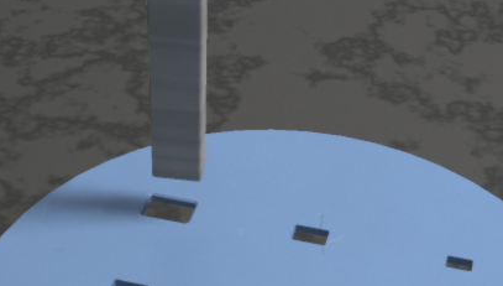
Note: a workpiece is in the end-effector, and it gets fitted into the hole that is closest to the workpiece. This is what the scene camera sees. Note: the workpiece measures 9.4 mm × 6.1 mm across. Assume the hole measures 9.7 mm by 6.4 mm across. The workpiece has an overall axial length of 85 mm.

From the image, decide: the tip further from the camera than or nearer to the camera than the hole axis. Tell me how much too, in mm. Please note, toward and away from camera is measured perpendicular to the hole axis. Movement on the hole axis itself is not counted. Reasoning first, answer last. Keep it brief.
Tip at [178, 170], hole at [168, 207]
Gap along the axis ≈ 10.0 mm
Pushed straight in, it lands at [179, 210]
Its miss has a component of 2.5 px nearer to the camera
Scale that way ≈ 3.33 px/mm
Offset = 2.5 / 3.33 = 0.8 mm
Answer: 0.8 mm nearer
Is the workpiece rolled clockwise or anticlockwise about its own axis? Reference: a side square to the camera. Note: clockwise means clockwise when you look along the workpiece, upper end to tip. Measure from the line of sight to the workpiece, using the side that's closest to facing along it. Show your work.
Across its tip, its midline runs from [156, 167] to [201, 172]
Square to the camera, that would run from [156, 170] to [201, 170]
So it's rolled about 10° clockwise
Answer: clockwise
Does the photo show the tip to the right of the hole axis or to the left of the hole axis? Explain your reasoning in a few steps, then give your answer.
Tip at [178, 170], hole at [168, 207]
Gap along the axis ≈ 10.0 mm
Pushed straight in, it lands at [179, 210]
Its miss has a component of 11.2 px to the right
Scale that way ≈ 5.08 px/mm
Offset = 11.2 / 5.08 = 2.2 mm
Answer: right
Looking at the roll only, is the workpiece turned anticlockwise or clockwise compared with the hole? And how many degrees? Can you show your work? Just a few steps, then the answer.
Across its tip, its midline runs from [156, 167] to [201, 172]
Matched to the hole, that would run from [157, 165] to [200, 174]
So it's rolled about 8° anticlockwise
Answer: 8° anticlockwise
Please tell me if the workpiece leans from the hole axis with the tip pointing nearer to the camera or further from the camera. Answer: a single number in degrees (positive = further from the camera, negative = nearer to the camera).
3
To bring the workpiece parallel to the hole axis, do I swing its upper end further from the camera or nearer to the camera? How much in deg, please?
3° further
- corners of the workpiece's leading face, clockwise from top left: [158, 158], [203, 163], [199, 181], [154, 177]
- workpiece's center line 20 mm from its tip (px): [178, 86]
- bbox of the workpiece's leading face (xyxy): [154, 158, 203, 181]
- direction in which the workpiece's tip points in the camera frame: [-0.03, 0.72, 0.69]
